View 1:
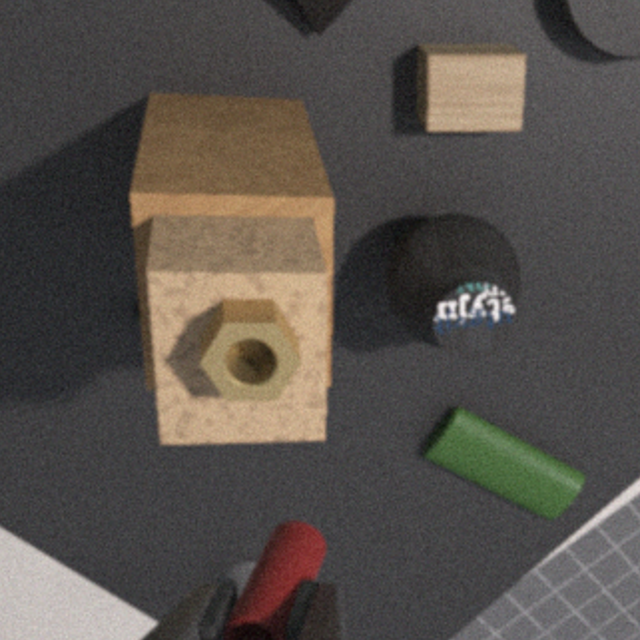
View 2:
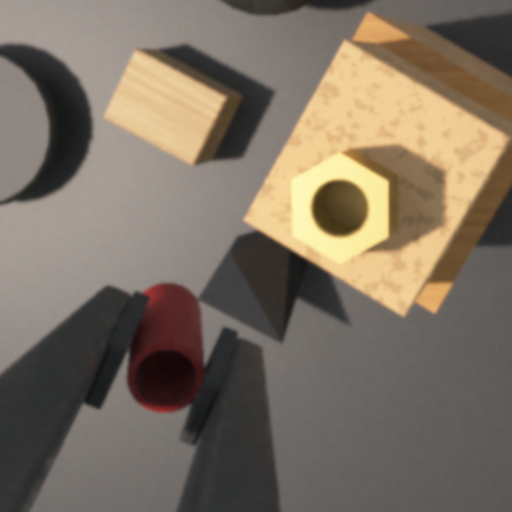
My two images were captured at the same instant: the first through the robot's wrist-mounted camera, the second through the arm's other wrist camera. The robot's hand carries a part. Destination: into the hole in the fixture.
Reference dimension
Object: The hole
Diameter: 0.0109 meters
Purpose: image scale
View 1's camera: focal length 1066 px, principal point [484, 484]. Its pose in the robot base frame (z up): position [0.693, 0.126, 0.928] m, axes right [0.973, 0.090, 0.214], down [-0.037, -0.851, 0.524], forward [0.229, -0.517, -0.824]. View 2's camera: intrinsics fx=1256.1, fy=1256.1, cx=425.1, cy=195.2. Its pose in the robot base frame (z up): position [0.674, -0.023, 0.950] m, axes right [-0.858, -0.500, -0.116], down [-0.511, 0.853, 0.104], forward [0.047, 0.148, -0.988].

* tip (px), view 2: [167, 314]
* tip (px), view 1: [297, 544]
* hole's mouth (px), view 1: [251, 363]
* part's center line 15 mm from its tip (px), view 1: [269, 607]
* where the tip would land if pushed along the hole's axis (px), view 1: [271, 328]
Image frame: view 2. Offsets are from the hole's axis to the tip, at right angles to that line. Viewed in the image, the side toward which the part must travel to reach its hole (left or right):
Right
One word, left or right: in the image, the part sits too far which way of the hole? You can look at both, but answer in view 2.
left
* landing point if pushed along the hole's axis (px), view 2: [300, 232]
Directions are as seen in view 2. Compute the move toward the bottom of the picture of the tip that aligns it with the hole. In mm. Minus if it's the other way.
-4.8
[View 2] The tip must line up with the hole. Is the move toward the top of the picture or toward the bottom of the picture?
up
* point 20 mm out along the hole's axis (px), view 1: [254, 405]
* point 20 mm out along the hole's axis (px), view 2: [319, 221]
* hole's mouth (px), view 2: [339, 208]
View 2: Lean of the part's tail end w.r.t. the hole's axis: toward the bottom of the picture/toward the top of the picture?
down
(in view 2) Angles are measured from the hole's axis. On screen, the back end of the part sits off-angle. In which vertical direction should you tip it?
Up
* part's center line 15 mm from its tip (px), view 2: [166, 354]
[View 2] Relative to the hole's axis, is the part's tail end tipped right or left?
right
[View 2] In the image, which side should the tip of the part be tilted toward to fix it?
Right
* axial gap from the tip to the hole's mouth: 81.6 mm
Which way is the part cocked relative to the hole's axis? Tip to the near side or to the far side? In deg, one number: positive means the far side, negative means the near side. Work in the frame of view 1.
-1.0
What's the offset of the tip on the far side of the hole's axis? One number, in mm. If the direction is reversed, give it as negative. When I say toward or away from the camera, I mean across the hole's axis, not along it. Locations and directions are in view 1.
-7.8
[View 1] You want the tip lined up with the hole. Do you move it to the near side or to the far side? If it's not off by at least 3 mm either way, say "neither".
far side
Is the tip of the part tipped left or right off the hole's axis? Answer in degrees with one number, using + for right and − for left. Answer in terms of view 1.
19.1
